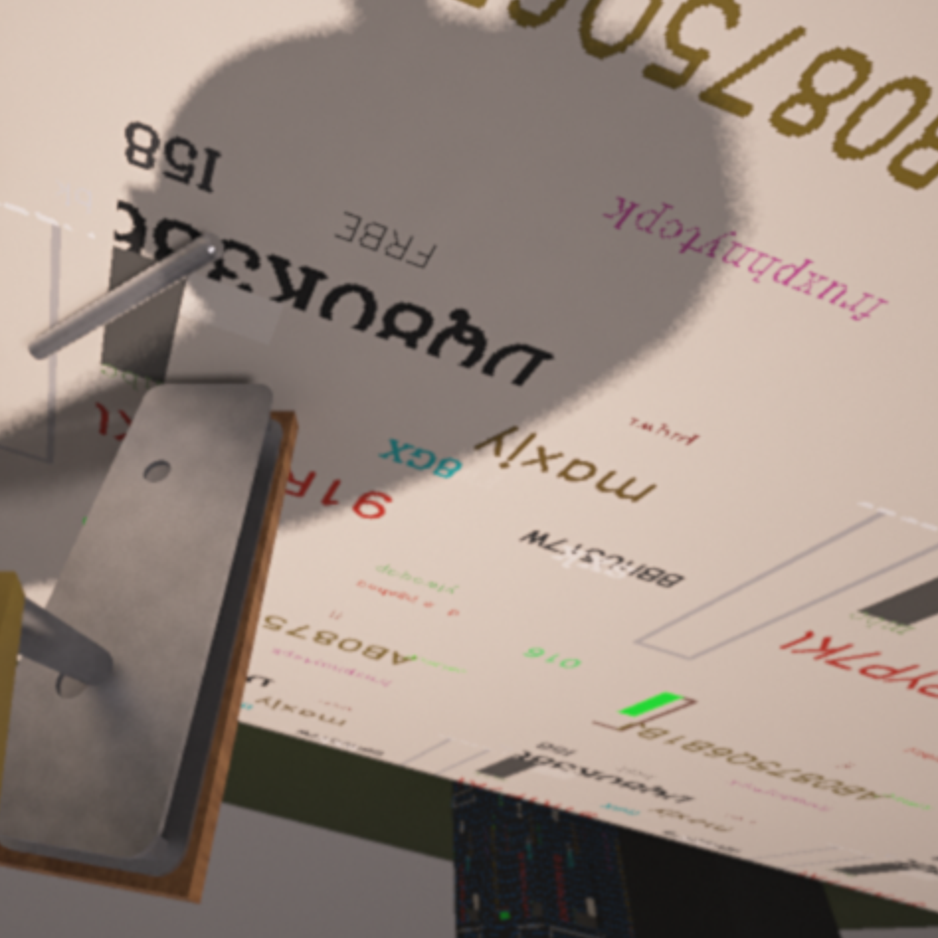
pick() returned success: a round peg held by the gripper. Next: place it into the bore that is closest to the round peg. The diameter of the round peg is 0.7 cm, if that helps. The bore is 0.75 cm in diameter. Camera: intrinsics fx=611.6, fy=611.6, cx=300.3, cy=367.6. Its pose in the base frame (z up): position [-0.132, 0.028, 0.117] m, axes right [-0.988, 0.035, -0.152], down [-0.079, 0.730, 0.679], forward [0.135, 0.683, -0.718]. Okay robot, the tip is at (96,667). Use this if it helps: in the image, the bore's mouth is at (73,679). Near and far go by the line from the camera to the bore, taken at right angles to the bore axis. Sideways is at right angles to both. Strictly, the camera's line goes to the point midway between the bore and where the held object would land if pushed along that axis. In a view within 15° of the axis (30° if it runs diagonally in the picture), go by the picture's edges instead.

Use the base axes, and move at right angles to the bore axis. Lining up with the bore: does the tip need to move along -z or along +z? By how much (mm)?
2 mm +z

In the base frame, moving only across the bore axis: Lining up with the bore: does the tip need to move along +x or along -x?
+x

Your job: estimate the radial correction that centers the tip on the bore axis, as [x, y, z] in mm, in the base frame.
[4.5, 0.6, 2.4]

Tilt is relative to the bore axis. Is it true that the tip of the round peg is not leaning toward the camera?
Yes

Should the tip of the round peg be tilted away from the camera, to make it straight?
No

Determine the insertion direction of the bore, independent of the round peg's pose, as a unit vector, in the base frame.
[-0.12, 0.99, 0.00]
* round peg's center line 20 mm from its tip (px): (65,650)
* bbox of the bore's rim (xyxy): [55, 660, 91, 698]
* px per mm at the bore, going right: 5.8

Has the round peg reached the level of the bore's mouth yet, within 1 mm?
yes
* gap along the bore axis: 1 mm
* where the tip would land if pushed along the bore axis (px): (98,668)
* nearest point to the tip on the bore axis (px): (72,677)
